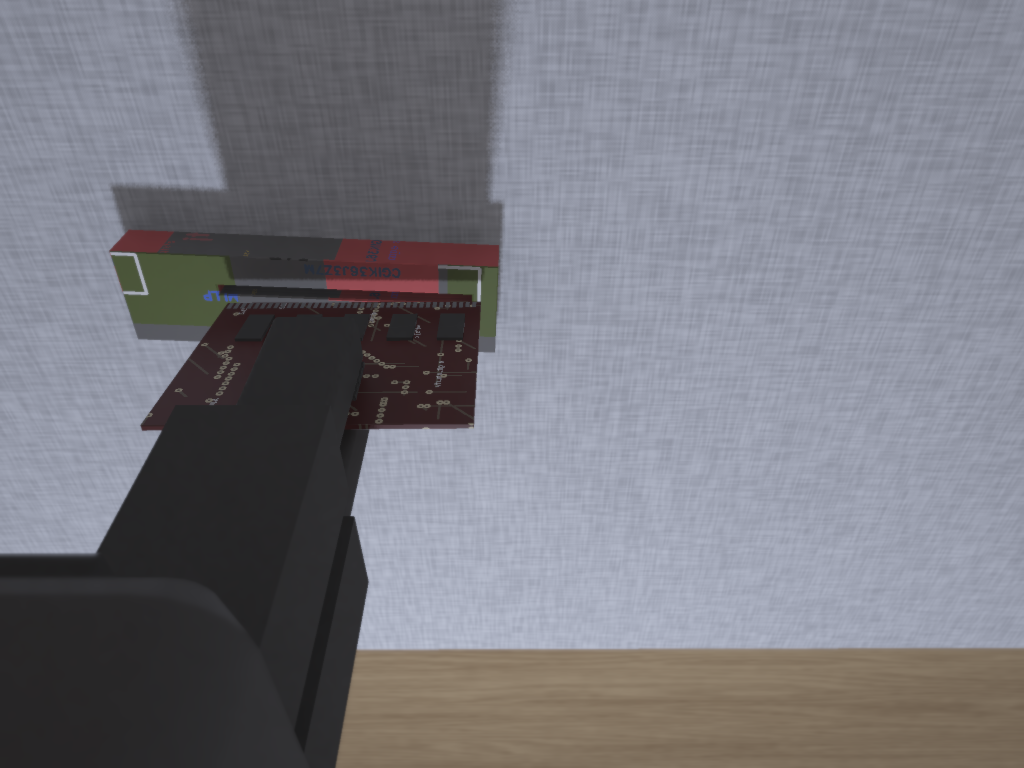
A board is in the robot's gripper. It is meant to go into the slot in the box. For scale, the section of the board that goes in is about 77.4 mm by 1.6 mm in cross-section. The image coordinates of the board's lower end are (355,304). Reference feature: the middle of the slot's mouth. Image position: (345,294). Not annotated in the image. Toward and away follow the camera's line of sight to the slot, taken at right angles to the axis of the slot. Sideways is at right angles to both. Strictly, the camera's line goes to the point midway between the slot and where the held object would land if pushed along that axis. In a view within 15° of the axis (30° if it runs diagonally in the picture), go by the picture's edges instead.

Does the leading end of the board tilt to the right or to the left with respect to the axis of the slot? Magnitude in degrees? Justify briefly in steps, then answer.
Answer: Leading end at (355,304)
10 mm back along its center line: (349,319)
If it were straight, that would be at (349,322)
The difference has a component of 1.0 px to the left
At about 3.48 px/mm, that's 1.0 / 3.48 = 0.3 mm
Its back end leans asin(0.3 / 10) = 2° that way, so its leading end points to the right
So: right, 2°
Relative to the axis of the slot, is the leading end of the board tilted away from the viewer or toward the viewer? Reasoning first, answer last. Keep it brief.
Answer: Leading end at (355,304)
10 mm back along its center line: (349,319)
If it were straight, that would be at (349,322)
The difference has a component of 2.3 px toward the viewer
At about 2.77 px/mm, that's 2.3 / 2.77 = 0.8 mm
Its back end leans asin(0.8 / 10) = 5° that way, so its leading end points away from the viewer
So: away
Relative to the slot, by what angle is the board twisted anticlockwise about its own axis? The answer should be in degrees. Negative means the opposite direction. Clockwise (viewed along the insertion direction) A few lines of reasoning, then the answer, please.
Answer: Across its leading end, its midline runs from (234,304) to (475,303)
Matched to the slot, that would run from (233,299) to (475,308)
So it's rolled about 3° anticlockwise
So: 3
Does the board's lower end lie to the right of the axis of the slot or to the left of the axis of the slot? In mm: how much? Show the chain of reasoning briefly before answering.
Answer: Leading end at (355,304), slot at (345,294)
Gap along the axis ≈ 5.6 mm
Pushed straight in, it lands at (358,294)
Its miss has a component of 11.7 px to the right
Scale that way ≈ 3.29 px/mm
Offset = 11.7 / 3.29 = 3.6 mm
So: right, 3.6 mm
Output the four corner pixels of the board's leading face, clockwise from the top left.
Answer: (233,302), (475,301), (475,306), (234,307)
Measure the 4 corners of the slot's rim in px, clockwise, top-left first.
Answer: (217,285), (471,295), (471,304), (219,294)
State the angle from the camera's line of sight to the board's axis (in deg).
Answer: 29°
